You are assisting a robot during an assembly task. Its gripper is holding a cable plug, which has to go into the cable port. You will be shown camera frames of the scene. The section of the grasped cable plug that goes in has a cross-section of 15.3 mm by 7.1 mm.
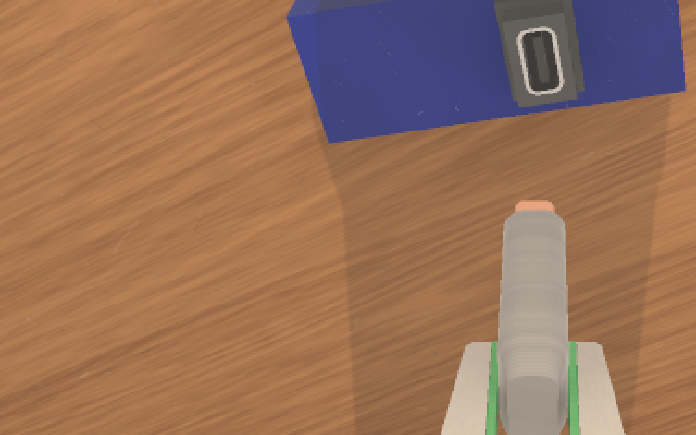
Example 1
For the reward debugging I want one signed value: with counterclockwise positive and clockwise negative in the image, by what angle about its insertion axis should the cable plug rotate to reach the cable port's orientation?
9°

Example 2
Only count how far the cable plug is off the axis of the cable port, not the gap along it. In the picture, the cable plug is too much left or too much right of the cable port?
Too much left

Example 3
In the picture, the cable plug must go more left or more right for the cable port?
More right

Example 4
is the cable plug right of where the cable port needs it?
no
